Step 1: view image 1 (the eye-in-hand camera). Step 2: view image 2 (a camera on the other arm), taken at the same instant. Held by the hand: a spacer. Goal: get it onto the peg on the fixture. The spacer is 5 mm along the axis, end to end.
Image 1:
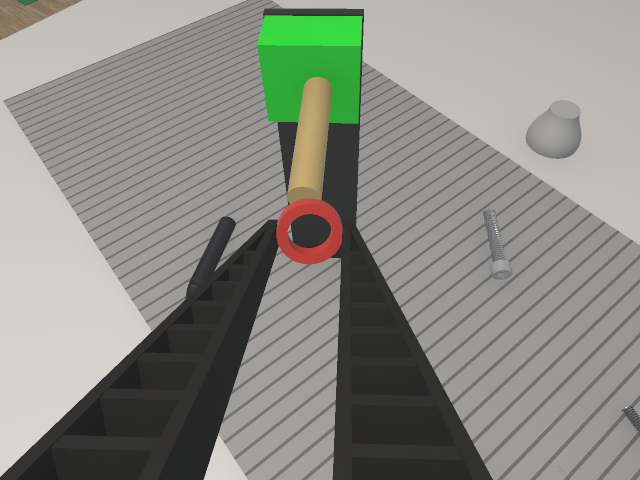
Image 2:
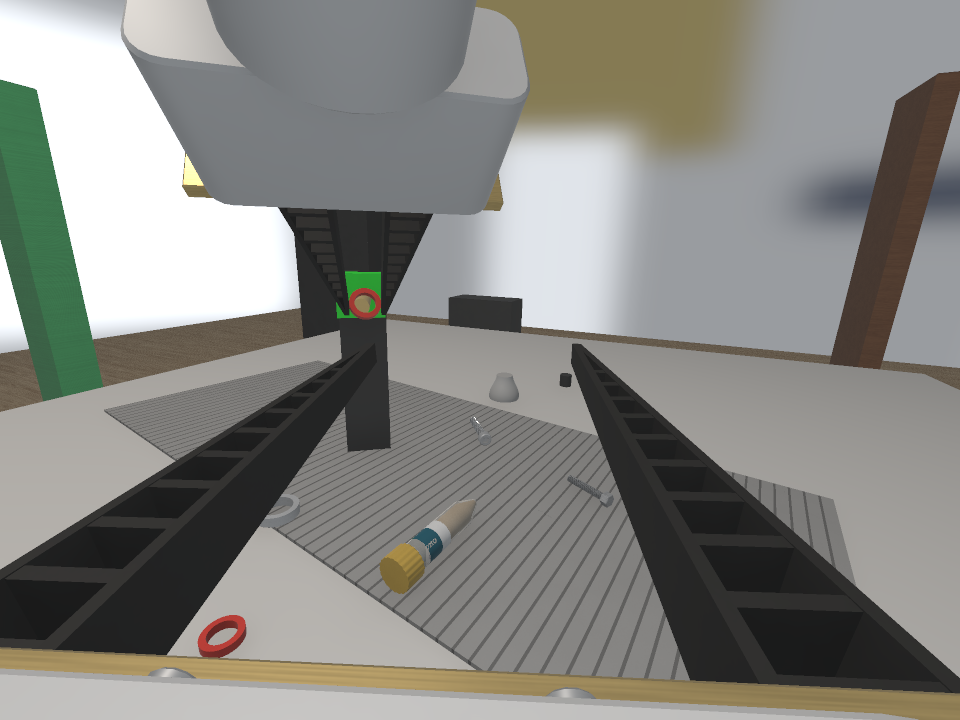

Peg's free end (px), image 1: (304, 198)
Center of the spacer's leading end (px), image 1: (309, 228)
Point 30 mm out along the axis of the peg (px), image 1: (294, 276)
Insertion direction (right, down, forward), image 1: [0.08, -0.80, 0.60]
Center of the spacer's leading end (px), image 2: (364, 305)
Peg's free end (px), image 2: (360, 307)
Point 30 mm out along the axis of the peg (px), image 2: (358, 313)
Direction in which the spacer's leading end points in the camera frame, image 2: [-0.35, 0.22, 0.91]
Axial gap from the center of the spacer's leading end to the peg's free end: 15 mm
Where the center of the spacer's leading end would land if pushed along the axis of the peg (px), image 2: (365, 302)
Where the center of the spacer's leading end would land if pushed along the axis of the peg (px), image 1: (313, 192)
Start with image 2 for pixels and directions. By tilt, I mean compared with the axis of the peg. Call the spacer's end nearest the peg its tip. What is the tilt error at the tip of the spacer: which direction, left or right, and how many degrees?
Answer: Left, 9°
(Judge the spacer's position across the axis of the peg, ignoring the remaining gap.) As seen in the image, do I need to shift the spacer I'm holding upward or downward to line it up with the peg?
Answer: downward
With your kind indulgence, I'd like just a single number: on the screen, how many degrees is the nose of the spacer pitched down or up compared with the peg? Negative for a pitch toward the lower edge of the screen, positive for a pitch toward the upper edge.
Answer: -27°
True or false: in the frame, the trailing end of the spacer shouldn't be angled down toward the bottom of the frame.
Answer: False
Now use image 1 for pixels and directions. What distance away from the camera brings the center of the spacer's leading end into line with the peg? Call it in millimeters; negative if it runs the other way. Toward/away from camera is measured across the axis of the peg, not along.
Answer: +4
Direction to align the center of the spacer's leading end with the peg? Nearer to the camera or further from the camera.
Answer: Further
